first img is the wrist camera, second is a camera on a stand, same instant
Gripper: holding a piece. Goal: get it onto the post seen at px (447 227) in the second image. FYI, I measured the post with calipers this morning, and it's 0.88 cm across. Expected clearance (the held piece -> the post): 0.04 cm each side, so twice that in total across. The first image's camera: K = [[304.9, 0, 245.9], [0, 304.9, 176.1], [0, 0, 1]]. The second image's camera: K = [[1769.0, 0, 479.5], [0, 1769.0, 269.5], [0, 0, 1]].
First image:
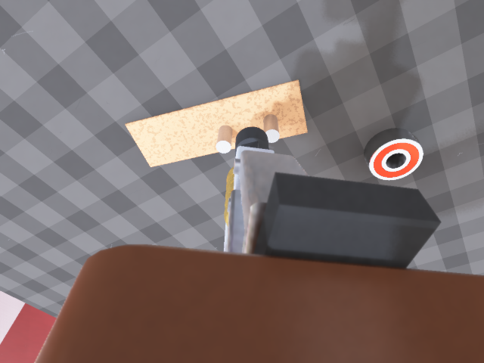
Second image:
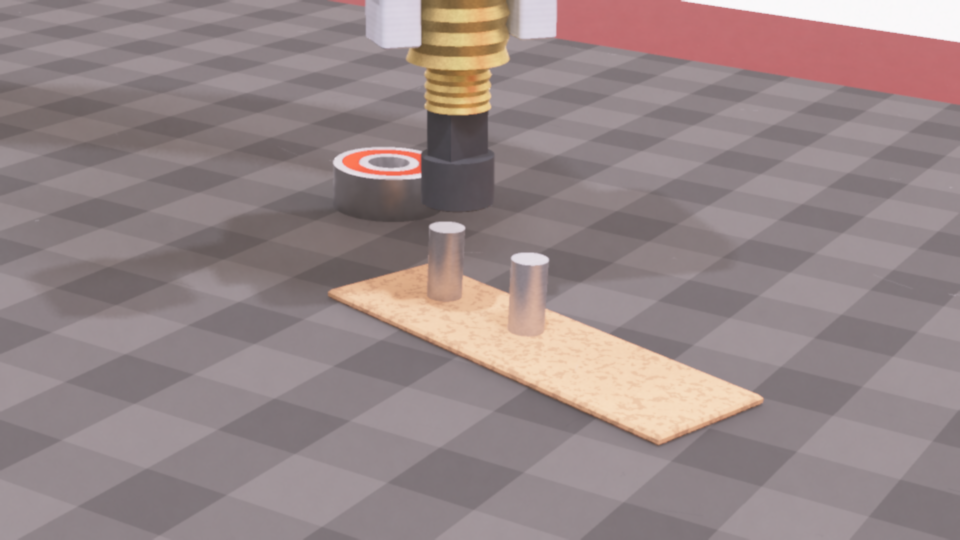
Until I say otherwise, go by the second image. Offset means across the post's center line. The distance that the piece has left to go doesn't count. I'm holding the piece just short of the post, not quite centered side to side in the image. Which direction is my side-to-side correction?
Leftward.

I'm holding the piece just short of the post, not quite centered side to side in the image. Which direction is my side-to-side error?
Rightward.

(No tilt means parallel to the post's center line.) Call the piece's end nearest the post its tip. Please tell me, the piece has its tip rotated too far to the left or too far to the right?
Too far to the right.

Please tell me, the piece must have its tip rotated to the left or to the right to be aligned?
To the left.

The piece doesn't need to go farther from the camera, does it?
Yes, it does.

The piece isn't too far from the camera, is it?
No, it isn't.

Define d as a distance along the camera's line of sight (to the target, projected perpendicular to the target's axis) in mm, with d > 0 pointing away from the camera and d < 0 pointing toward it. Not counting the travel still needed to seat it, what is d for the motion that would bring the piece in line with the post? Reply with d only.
11.6
